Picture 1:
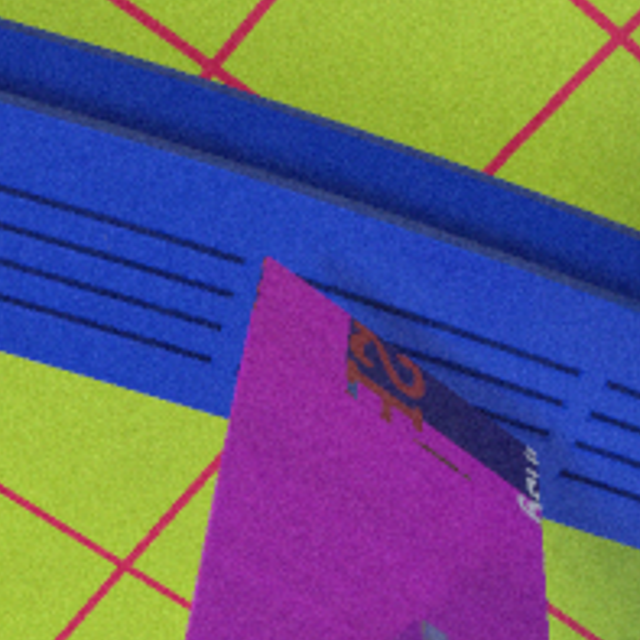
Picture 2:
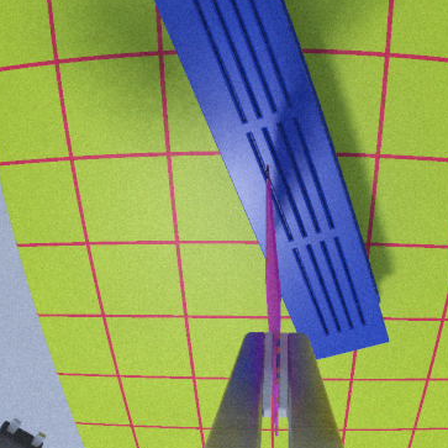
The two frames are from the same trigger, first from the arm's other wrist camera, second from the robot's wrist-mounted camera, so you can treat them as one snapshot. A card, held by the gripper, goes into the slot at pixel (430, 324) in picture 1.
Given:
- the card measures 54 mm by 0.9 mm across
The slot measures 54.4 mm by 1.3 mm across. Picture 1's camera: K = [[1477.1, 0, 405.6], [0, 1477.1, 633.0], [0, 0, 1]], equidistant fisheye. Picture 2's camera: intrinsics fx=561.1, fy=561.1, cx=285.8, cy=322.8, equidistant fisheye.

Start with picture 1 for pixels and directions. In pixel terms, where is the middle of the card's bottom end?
(405, 358)
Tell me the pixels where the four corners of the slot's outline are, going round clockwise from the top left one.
(282, 272), (575, 371), (572, 377), (280, 279)
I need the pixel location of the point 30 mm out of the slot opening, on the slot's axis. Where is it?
(433, 418)
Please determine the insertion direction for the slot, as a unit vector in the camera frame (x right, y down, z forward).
[0.00, -0.64, 0.77]
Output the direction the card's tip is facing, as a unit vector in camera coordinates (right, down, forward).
[0.03, -0.68, 0.73]
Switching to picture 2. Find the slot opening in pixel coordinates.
(271, 189)
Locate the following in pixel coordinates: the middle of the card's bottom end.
(266, 226)
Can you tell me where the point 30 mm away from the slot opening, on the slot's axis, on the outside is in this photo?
(269, 223)
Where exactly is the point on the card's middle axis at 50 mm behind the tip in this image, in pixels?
(272, 299)
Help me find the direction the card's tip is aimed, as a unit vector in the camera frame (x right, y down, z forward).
[-0.06, -0.62, 0.78]
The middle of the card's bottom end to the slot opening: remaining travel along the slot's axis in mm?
21.1 mm
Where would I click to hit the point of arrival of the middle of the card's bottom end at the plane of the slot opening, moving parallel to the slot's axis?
(268, 202)
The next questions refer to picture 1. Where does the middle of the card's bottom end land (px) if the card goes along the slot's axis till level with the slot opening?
(405, 296)
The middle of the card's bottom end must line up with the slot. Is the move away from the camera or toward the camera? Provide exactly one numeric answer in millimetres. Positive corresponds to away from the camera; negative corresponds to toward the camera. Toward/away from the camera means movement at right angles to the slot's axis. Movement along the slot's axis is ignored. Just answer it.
+5.3
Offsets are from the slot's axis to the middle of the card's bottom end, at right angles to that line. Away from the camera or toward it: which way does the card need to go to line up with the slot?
away
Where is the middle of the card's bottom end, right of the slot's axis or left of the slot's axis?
left
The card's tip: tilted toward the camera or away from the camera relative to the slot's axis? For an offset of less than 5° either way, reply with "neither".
neither
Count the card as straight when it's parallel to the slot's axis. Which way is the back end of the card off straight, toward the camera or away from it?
Away from the camera, by 3°.
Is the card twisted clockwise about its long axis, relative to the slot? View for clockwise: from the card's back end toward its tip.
yes
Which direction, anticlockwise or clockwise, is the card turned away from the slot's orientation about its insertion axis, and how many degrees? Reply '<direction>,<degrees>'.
clockwise,20
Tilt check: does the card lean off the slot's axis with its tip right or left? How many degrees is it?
right, 2°
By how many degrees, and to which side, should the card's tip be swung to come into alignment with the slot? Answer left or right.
2 degrees, left
